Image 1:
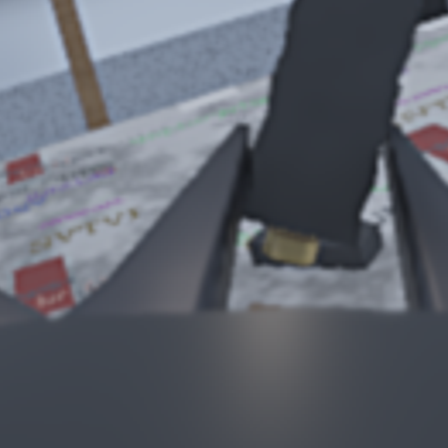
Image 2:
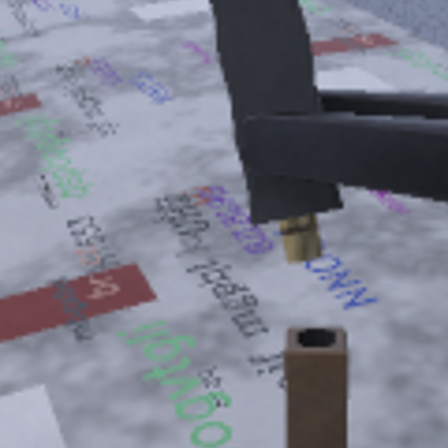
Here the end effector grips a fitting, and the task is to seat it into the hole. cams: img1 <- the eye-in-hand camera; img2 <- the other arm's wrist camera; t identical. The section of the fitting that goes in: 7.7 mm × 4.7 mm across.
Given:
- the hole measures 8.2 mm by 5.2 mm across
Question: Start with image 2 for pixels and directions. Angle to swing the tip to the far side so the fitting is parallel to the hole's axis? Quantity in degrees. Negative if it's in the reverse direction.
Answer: +10.0
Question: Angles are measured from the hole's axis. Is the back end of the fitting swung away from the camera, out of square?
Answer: Yes
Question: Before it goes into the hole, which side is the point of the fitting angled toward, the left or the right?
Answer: It's angled toward the right.
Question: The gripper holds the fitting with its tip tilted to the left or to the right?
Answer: The tip is tilted to the right.
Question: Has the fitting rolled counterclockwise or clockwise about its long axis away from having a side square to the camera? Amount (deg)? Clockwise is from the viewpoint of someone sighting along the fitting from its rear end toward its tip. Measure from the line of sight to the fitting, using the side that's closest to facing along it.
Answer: Unclear from this view: probably between 19.0 deg clockwise and 10.0 deg counterclockwise. I'd look again from closer, or from another side.
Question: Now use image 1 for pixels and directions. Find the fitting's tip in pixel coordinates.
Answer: (287, 256)
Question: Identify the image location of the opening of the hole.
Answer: (281, 317)
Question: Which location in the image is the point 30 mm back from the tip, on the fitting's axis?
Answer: (339, 64)
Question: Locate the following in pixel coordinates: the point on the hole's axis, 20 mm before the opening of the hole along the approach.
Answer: (290, 201)
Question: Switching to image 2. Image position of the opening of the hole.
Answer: (316, 337)
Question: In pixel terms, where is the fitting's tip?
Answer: (305, 260)
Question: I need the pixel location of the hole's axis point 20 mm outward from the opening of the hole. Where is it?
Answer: (315, 181)
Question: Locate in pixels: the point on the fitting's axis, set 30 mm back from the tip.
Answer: (259, 27)
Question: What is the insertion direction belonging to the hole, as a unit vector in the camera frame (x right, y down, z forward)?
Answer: [0.01, 0.93, 0.38]
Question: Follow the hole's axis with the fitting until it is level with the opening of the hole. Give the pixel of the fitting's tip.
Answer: (306, 337)
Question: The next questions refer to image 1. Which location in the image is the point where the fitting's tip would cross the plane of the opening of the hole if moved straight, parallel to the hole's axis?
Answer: (283, 313)
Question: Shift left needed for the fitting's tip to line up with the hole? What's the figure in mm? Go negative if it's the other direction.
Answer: +0.2
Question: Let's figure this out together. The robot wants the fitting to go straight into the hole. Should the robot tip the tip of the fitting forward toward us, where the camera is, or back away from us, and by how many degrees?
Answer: Back away from us, 10.3 degrees.
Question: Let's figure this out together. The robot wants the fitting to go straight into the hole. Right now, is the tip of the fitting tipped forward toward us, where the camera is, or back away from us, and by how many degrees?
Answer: Forward toward us, 10.3 degrees.
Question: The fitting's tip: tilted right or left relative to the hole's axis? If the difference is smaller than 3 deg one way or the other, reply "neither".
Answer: Left
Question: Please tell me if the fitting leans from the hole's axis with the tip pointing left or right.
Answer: Left
